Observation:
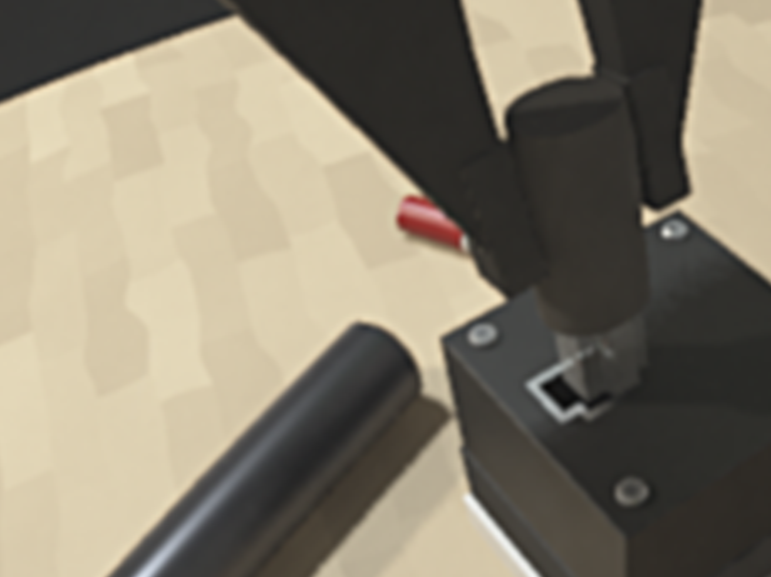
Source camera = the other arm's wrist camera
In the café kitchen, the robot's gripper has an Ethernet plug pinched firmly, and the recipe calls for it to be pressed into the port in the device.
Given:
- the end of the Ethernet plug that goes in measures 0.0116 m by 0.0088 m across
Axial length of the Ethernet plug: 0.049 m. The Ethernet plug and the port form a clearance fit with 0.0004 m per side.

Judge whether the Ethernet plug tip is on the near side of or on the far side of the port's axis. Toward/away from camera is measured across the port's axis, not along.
far side

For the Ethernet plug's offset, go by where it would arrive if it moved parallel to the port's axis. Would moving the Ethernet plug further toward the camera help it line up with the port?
Yes

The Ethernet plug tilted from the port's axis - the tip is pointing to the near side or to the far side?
near side

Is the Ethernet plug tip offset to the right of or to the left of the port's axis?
right

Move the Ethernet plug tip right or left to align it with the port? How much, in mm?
left, 3.9 mm

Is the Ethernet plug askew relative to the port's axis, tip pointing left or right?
right

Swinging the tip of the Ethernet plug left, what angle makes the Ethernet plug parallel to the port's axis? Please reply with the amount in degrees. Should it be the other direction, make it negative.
5
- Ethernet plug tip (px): (606,371)
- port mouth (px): (581,380)
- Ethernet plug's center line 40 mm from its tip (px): (572,162)
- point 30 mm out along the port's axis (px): (572,237)
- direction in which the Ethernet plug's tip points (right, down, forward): [0.12, 0.65, 0.75]
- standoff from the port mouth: 0.6 mm
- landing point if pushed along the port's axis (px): (606,374)
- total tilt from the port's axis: 6°
